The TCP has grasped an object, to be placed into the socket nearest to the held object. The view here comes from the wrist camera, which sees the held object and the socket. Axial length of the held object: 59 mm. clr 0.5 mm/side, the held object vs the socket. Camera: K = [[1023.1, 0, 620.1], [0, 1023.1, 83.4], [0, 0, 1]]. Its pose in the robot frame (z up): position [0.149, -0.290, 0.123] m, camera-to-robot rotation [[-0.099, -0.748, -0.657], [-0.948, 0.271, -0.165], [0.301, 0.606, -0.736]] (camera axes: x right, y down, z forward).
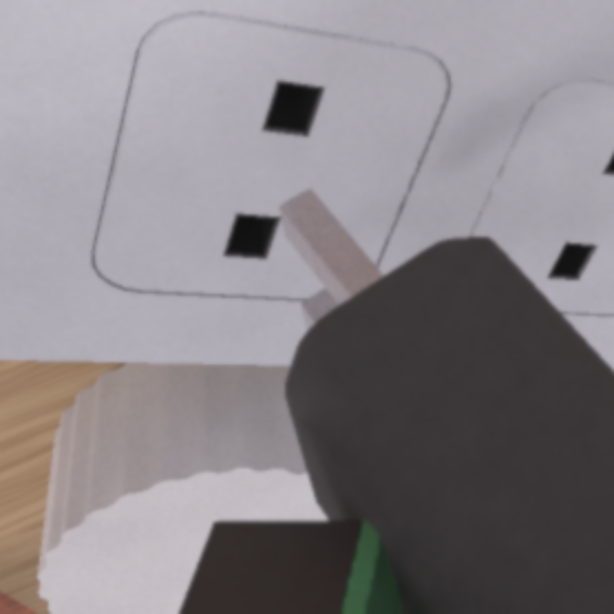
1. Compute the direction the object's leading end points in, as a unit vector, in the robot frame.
[0.25, 0.41, -0.88]
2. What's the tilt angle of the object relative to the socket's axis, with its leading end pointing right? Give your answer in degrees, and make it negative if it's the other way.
-27
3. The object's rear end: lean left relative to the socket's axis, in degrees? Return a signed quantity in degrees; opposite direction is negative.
-27
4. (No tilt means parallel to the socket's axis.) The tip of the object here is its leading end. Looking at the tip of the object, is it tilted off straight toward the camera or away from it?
Toward
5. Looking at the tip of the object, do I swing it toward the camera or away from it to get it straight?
Away
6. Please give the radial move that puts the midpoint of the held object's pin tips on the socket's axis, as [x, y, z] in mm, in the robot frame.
[3.3, 2.4, 0.0]
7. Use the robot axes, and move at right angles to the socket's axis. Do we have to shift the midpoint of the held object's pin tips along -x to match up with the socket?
no
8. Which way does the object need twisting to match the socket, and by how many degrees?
Clockwise, 24°
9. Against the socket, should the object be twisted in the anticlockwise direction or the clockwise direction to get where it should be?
clockwise
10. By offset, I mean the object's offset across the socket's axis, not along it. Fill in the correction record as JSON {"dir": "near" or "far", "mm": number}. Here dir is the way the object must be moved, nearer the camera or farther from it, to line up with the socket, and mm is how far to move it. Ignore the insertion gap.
{"dir": "near", "mm": 2.6}
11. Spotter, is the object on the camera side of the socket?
No
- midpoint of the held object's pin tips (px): (306, 261)
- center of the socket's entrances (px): (271, 175)
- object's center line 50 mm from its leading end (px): (578, 601)
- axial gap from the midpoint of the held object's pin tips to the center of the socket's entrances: 13.0 mm
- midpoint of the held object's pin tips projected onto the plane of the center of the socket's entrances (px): (298, 187)
